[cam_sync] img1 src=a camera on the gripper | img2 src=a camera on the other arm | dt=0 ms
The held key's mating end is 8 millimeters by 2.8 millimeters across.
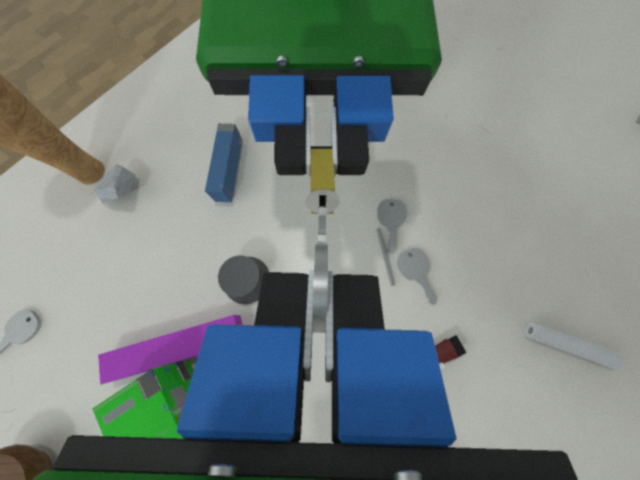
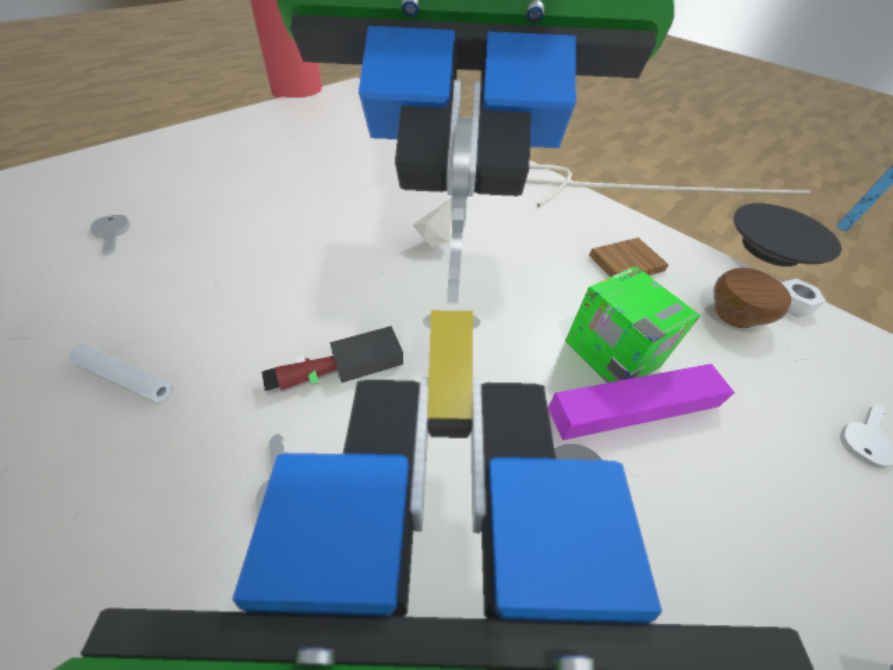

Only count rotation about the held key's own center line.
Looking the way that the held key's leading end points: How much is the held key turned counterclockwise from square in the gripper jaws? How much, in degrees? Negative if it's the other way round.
0
